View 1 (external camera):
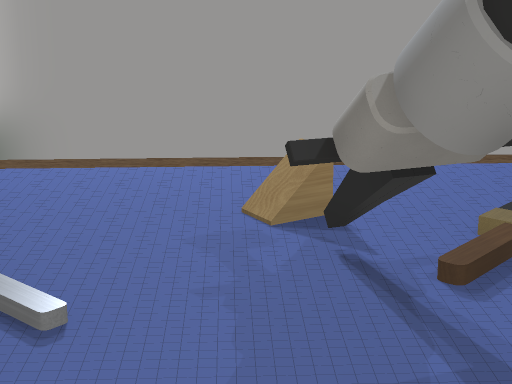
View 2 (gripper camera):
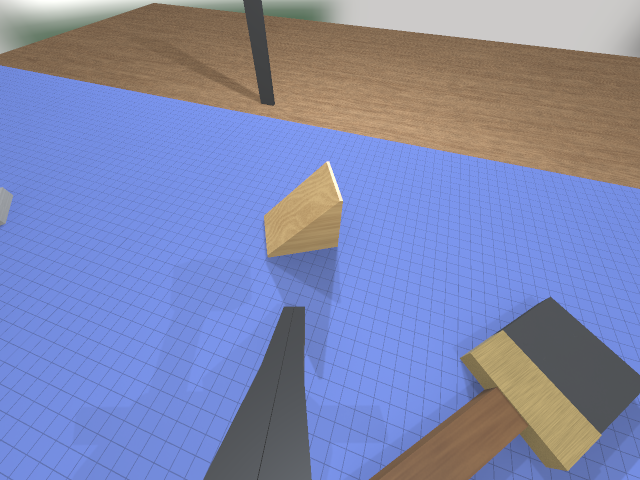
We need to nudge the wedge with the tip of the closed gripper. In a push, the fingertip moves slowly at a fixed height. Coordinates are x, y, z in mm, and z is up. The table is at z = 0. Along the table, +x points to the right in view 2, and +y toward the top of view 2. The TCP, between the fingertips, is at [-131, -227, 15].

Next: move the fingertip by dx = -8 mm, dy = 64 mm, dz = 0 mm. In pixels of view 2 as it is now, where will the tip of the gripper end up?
[288, 227]

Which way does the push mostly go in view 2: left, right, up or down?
up

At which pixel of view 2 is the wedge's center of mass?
[308, 216]

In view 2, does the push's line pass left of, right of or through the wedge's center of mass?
Left of it

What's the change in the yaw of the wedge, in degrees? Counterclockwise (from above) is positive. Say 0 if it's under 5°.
-20

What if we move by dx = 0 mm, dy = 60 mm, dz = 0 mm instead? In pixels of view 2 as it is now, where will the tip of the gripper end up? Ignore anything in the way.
[299, 232]
